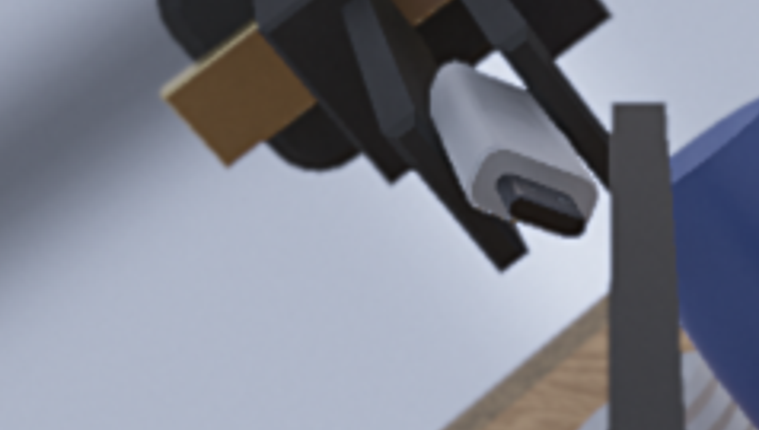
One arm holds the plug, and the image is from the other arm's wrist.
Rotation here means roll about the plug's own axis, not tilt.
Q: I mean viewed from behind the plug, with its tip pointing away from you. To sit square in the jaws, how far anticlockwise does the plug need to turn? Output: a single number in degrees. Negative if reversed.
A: 29.8

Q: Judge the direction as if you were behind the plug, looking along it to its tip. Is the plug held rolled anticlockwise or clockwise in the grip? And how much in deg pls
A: 29.8 deg clockwise

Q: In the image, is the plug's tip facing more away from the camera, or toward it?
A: Toward
